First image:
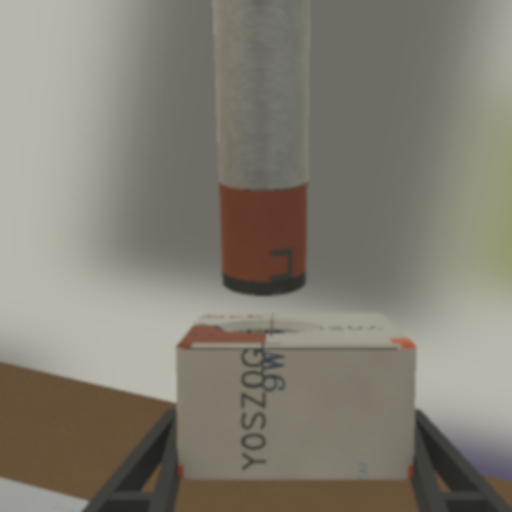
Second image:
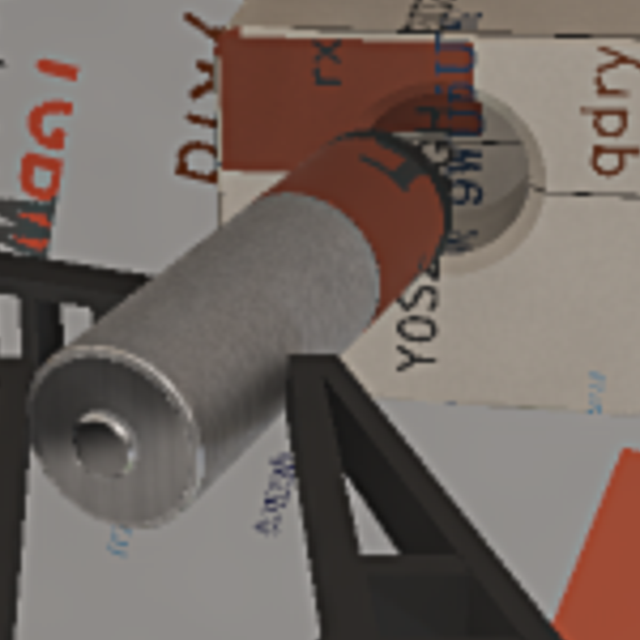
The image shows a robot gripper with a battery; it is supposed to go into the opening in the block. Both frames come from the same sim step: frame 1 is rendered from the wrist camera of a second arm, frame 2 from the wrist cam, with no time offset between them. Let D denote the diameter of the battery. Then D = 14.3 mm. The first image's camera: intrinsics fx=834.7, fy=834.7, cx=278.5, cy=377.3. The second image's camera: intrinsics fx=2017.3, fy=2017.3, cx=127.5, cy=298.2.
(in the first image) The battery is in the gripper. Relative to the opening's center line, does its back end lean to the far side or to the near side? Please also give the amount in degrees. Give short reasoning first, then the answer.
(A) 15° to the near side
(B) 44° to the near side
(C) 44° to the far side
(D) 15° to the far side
If it were straight, the battery would be seen about 86° from end-on
It's seen about 71° from end-on
Its back end leans 86 - 71 = 15° to the near side, so its leading end points to the far side
Answer: A
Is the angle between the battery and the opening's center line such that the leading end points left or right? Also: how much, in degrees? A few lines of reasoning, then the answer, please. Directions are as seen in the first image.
Leading end at (264, 283)
30 mm back along its center line: (262, 98)
If it were straight, that would be at (263, 99)
The difference has a component of 1.1 px left
At about 6.3 px/mm, that's 1.1 / 6.3 = 0.2 mm
Its back end leans asin(0.2 / 30) = 0° that way
Answer: 0°
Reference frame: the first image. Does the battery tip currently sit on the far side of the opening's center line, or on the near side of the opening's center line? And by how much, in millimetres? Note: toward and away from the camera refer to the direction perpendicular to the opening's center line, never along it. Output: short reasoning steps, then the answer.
The first image: leading end at (264, 283), opening at (267, 326)
The second image: leading end at (379, 203), opening at (440, 180)
Let g be the gap along the axis, d the offset away from the first image's camera, and s the offset to the right in the first image
s ≈ -0.6 mm
In the first image it looks 7.2 mm out along the axis: 0.99 g + 0.13 d = 7.2
In the second image it looks -4.7 mm across the axis (right is positive): 0.97 d + 0.26 s = -4.7
Solving: g = 7.9 mm, d = -4.7 mm
Answer: Near side, 4.7 mm
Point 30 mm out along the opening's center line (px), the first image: (267, 151)
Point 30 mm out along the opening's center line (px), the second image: (401, 311)
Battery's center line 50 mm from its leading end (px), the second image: (109, 441)
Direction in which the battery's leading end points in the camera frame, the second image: [0.48, -0.37, 0.80]
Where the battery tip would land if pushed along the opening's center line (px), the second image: (390, 173)
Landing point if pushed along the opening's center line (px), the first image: (264, 329)
